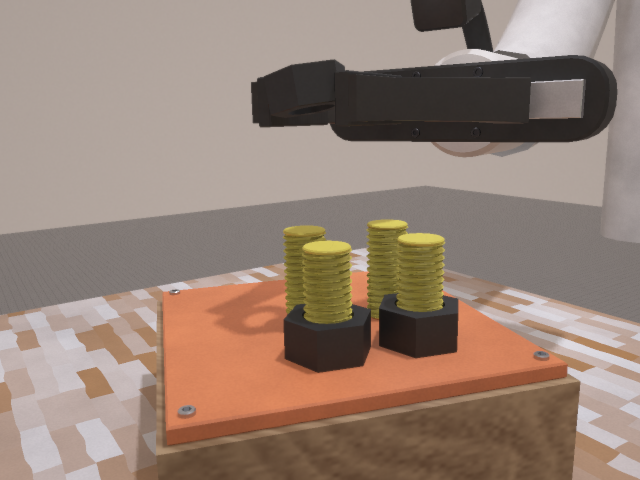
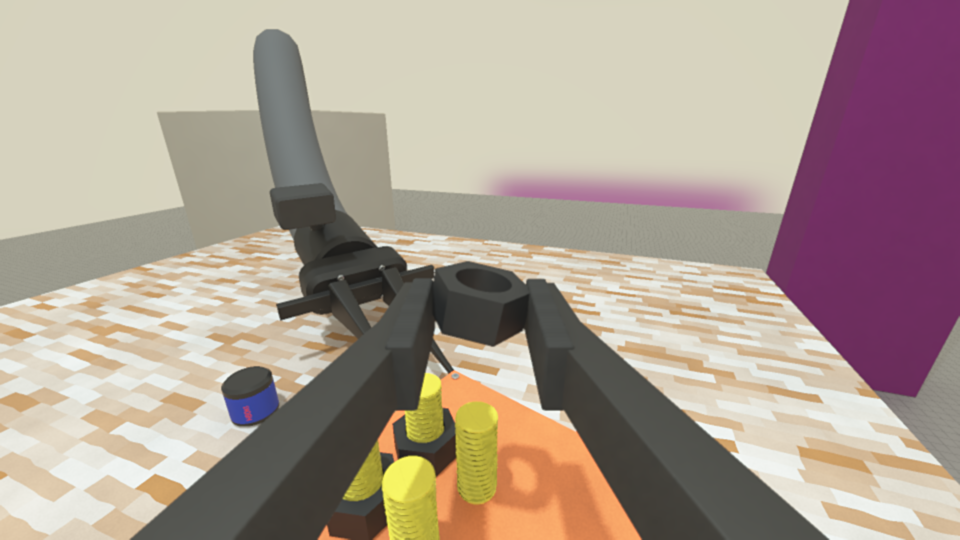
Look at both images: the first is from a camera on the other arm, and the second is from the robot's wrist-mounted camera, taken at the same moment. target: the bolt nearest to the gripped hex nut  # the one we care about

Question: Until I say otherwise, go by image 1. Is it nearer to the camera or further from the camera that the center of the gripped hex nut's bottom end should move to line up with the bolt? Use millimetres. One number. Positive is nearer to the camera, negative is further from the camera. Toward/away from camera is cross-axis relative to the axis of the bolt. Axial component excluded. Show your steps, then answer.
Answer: Image 1: bottom at [311, 109], bolt at [304, 229]
Image 2: bottom at [475, 320], bolt at [476, 414]
Let g be the gap along the axis, d the offset away from image 1's camera, and s the offset to the right in image 1
s ≈ 3.7 mm
In image 1 it looks 42.3 mm out along the axis: 0.98 g + 0.19 d = 42.3
In image 2 it looks 27.1 mm out along the axis: 0.74 g - 0.54 d - 0.4 s = 27.1
Solving: g = 42.2 mm, d = 4.9 mm
So: +4.9

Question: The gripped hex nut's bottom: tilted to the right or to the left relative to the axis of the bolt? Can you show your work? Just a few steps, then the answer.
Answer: Bottom at [311, 109]
10 mm back along its center line: [306, 81]
If it were straight, that would be at [310, 80]
The difference has a component of 4.2 px to the left
At about 2.84 px/mm, that's 4.2 / 2.84 = 1.5 mm
Its top leans asin(1.5 / 10) = 9° that way, so its bottom points to the right
So: right

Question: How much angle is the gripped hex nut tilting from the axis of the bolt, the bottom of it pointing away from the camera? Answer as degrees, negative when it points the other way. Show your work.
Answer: If it were straight, the gripped hex nut would be seen about 91° from end-on
It's seen about 97° from end-on
Its top leans 97 - 91 = 6° further from the camera, so its bottom points nearer to the camera
So: -6
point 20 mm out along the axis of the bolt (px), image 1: [302, 174]
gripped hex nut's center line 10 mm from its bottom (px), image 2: [481, 290]
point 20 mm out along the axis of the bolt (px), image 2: [476, 368]
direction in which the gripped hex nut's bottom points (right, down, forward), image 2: [-0.18, 0.91, 0.36]
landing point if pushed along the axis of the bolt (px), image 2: [476, 427]
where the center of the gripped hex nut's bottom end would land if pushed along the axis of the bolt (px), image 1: [314, 226]
